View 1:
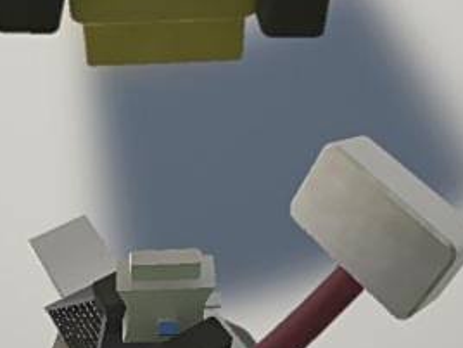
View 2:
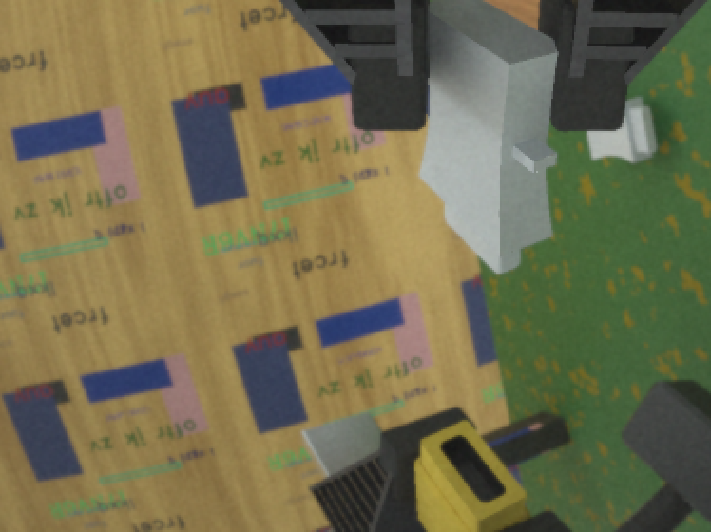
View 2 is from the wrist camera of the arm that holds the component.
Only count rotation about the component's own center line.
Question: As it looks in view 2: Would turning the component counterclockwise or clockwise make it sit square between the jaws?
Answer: Clockwise
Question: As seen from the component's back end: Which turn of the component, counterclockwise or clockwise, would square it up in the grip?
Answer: Clockwise
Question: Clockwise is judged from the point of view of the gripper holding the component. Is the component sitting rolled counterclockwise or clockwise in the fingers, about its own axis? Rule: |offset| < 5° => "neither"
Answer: Counterclockwise
